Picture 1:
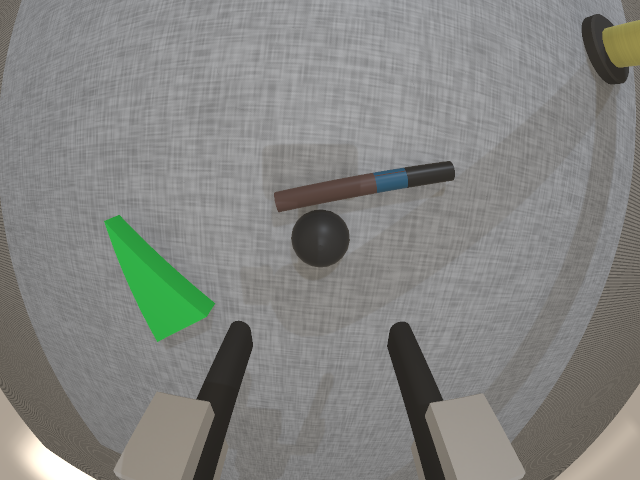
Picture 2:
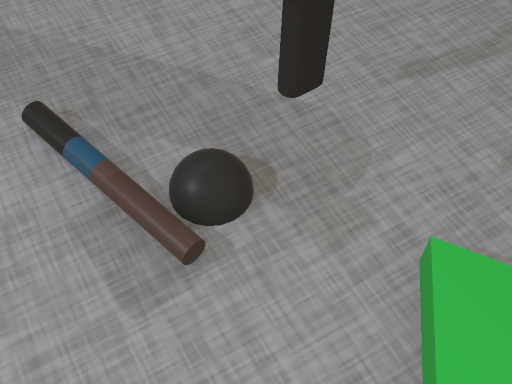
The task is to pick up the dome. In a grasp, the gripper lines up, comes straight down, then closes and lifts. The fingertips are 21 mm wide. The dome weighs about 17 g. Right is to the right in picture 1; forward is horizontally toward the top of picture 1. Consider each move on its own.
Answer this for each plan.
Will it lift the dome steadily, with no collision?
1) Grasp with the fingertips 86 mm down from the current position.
No
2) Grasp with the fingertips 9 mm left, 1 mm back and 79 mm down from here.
No
